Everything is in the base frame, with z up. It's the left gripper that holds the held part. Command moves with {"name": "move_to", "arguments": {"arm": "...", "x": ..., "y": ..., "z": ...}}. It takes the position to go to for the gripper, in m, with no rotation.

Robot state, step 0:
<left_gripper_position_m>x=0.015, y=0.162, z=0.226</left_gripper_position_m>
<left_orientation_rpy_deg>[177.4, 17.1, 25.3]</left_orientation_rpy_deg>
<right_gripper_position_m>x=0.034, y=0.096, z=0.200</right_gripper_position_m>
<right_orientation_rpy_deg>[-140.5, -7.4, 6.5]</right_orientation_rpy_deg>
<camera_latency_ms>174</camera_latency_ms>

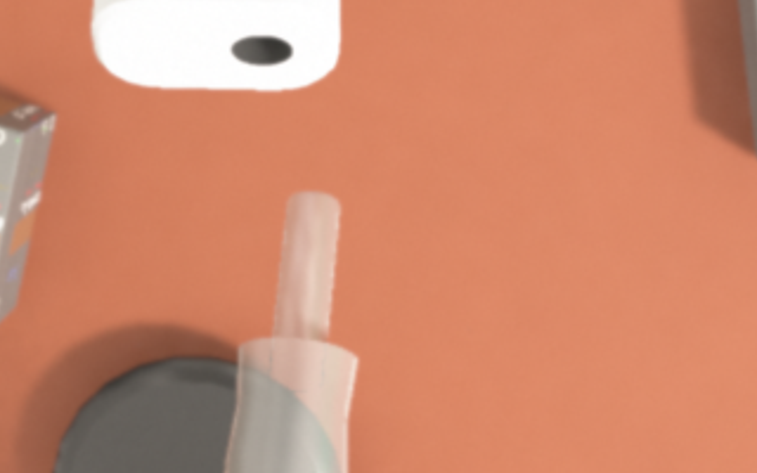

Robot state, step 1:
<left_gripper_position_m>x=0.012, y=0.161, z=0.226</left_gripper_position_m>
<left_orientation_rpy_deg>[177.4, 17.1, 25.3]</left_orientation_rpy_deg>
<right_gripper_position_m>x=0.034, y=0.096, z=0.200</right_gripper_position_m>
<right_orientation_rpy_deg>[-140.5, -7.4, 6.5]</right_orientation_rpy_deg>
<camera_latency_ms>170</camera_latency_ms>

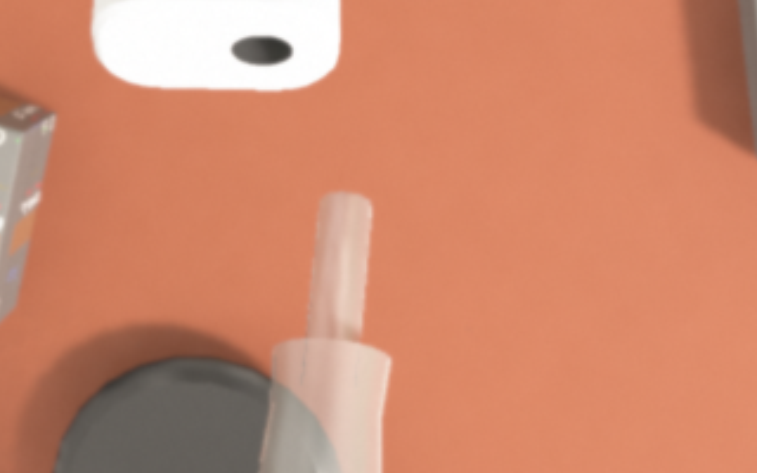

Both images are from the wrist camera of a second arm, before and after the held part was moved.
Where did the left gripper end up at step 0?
x=0.015, y=0.162, z=0.226
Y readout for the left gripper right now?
0.161
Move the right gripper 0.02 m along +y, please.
{"name": "move_to", "arguments": {"arm": "right", "x": 0.034, "y": 0.116, "z": 0.200}}
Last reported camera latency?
170 ms
